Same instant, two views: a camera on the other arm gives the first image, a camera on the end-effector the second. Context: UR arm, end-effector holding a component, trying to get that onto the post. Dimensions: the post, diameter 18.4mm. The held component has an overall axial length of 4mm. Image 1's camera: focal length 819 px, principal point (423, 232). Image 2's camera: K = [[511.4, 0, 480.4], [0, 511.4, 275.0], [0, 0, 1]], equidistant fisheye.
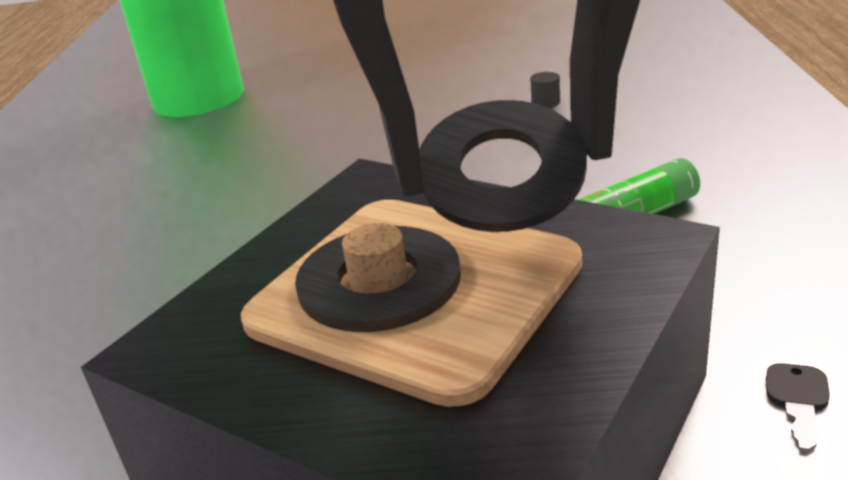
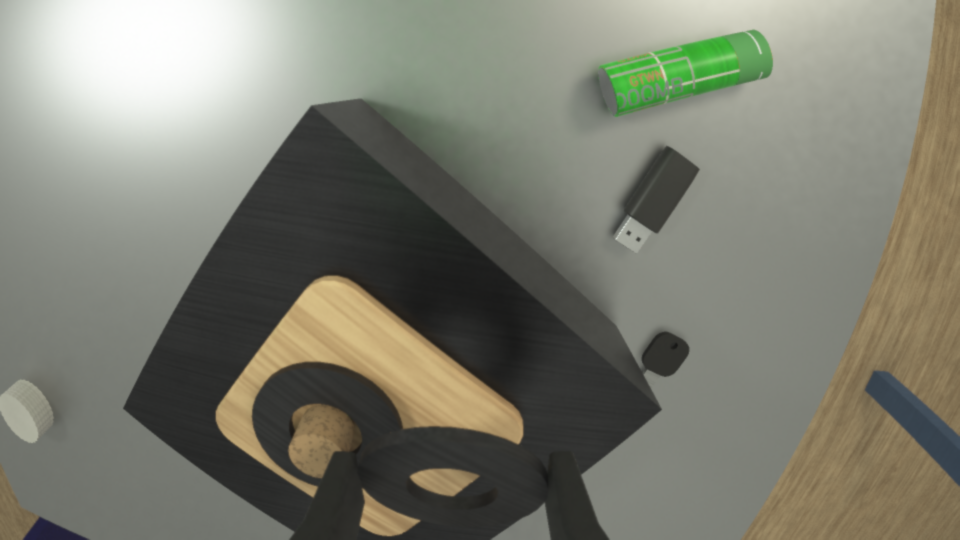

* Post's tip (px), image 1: (371, 238)
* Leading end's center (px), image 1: (501, 167)
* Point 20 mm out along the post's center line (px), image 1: (362, 181)
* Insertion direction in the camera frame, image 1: [0.11, 0.85, 0.52]
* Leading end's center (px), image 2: (453, 476)
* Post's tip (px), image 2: (316, 457)
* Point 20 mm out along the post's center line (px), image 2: (300, 502)
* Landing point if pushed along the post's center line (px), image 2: (454, 447)
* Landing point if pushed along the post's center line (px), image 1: (503, 203)
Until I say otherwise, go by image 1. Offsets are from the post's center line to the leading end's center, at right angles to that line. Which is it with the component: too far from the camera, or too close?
Too far from the camera, 12 mm.
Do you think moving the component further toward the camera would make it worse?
No
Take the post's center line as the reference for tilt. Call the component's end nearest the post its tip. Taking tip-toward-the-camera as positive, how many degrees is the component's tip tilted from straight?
-18.8 degrees
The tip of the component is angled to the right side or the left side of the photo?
It is angled to the right side.
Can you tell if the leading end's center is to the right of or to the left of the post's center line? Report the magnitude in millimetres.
Right, 42 mm
